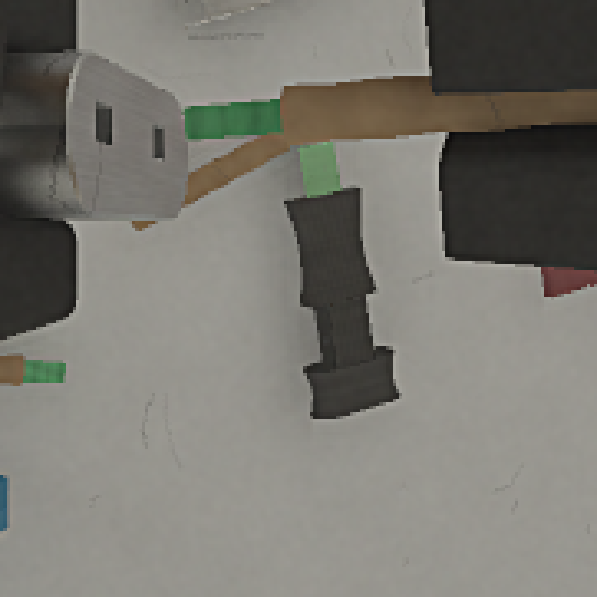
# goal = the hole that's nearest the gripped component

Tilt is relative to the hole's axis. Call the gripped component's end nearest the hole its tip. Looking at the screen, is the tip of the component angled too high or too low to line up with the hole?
Too low
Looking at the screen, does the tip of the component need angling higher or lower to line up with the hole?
Higher
